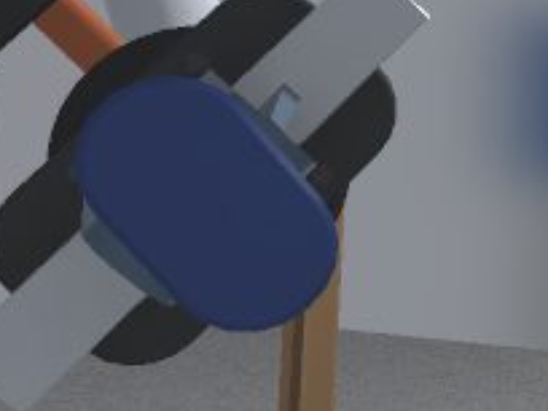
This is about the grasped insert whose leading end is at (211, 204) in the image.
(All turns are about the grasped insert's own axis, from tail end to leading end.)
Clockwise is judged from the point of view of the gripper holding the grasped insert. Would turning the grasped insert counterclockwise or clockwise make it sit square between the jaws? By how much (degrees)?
clockwise, 7°
